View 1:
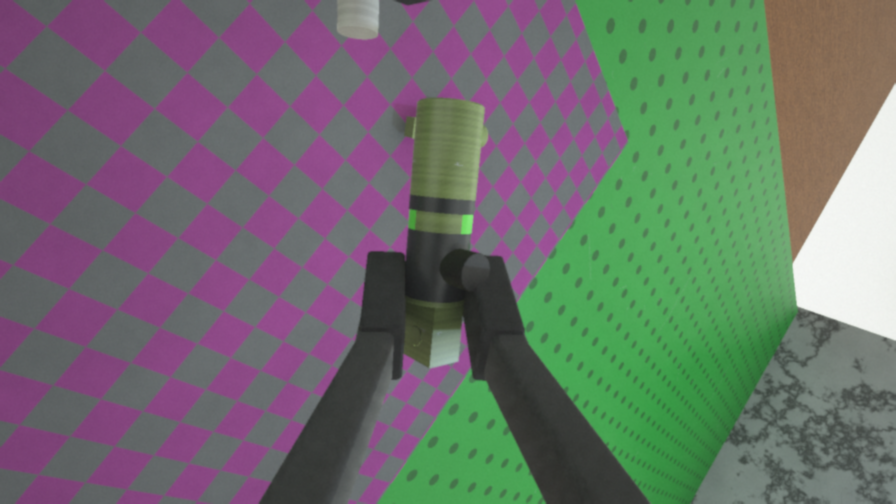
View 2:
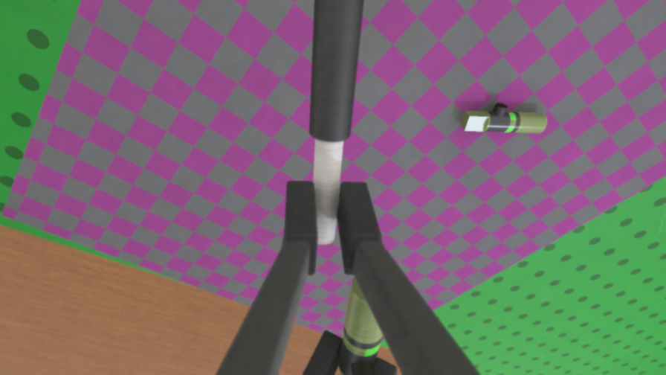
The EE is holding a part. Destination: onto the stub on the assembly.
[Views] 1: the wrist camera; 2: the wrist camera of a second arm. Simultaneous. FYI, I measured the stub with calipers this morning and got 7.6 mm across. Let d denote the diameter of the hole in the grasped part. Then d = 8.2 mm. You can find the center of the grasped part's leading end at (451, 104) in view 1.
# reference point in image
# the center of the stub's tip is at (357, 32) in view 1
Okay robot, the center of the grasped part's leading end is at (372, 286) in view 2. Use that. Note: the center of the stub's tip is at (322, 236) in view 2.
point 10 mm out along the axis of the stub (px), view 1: (356, 88)
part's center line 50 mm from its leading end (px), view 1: (429, 345)
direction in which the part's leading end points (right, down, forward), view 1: [0.09, -0.99, -0.14]
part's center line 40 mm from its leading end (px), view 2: (355, 365)
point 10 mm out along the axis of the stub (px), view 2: (320, 261)
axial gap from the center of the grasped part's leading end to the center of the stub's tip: 11.6 mm
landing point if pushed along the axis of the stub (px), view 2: (377, 257)
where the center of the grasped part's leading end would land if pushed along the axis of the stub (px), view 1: (454, 42)

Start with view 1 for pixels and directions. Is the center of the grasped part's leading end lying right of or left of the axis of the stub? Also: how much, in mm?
right, 18.5 mm

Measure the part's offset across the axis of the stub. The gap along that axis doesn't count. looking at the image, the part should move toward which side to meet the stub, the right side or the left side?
the left side

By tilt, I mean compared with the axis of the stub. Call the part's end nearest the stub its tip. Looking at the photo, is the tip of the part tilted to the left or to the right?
To the right.

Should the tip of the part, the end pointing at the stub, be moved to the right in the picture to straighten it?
No

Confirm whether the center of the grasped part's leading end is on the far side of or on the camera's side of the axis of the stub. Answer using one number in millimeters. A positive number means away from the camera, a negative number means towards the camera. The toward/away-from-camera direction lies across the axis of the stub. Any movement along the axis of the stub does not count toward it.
1.0
